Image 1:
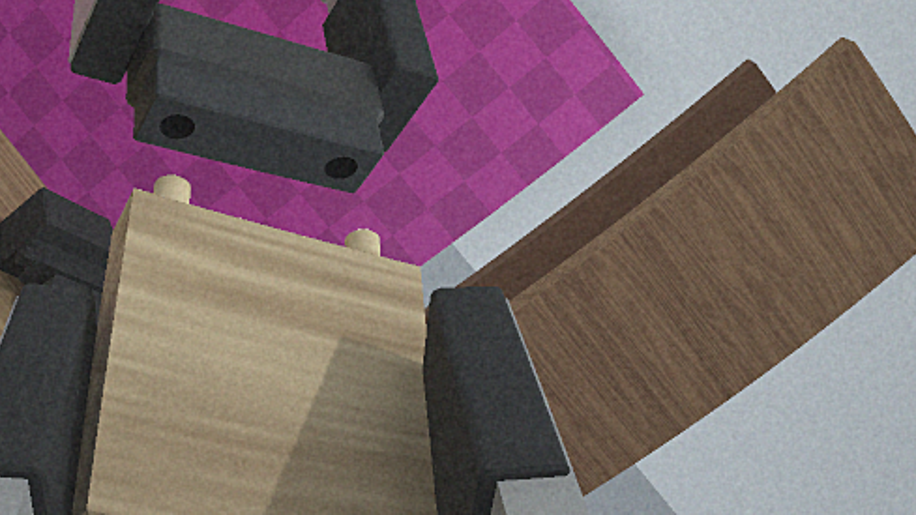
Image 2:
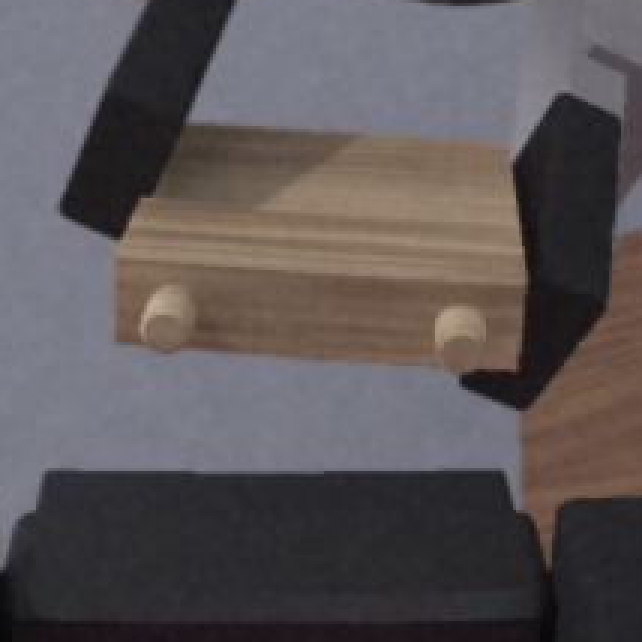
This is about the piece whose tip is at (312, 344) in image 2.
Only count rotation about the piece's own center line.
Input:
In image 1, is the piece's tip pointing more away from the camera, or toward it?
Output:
Away
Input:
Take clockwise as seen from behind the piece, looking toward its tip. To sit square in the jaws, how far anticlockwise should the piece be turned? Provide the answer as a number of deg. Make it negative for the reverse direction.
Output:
22
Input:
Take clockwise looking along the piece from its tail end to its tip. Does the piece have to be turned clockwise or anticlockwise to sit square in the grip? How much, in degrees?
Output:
22° anticlockwise
